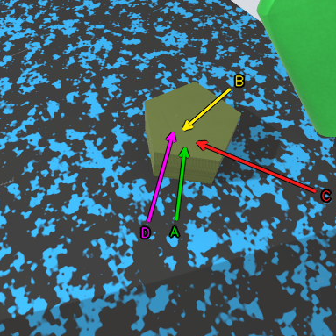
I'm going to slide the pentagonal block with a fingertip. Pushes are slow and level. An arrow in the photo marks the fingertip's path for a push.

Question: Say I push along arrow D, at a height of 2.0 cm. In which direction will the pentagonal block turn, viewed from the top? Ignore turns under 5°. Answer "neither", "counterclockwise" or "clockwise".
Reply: clockwise
